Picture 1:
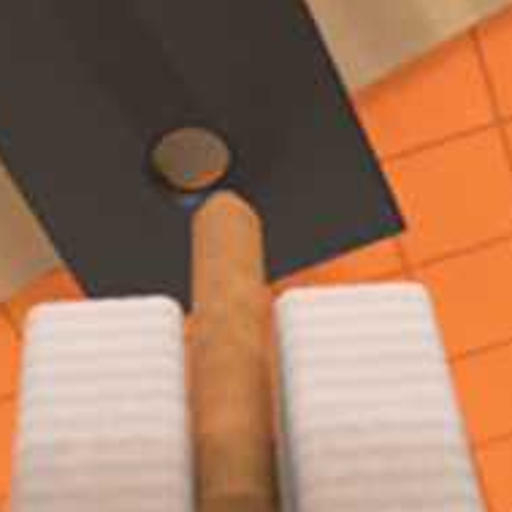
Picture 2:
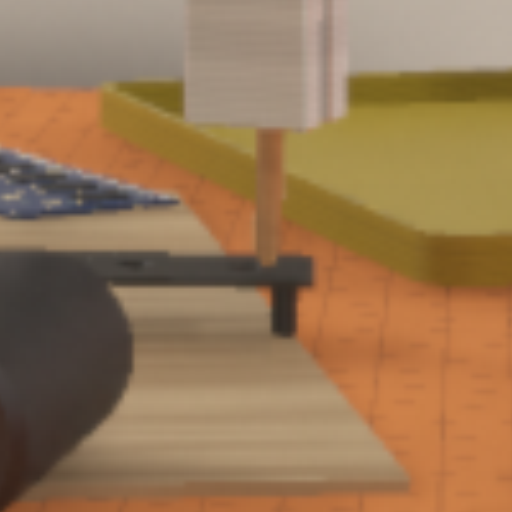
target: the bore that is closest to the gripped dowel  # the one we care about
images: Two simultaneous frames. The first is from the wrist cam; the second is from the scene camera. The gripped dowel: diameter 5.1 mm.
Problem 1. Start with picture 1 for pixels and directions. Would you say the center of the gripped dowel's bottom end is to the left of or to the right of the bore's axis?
right

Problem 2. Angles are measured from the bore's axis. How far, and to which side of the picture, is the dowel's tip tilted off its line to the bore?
2° to the right

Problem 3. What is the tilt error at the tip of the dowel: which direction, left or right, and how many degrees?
Right, 2°

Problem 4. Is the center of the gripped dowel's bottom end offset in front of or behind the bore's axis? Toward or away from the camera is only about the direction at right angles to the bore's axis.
behind

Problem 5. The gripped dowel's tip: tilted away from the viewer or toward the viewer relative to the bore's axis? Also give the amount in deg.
1° toward

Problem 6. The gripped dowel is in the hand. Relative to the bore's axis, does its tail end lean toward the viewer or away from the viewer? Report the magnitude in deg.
1° away
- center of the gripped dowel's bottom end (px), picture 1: [224, 204]
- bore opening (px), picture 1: [191, 166]
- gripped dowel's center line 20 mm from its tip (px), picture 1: [232, 381]
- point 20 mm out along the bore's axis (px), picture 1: [201, 333]
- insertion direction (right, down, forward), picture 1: [-0.03, -0.62, 0.78]
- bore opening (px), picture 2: [245, 266]
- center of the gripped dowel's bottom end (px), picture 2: [267, 264]
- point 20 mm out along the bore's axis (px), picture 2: [246, 159]
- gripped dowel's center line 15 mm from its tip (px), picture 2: [269, 185]
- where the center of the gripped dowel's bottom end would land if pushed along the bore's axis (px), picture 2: [267, 265]
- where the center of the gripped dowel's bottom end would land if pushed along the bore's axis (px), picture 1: [224, 203]

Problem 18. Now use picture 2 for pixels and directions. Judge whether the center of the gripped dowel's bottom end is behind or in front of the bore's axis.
behind

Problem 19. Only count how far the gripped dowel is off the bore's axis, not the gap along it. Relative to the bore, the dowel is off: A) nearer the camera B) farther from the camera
B
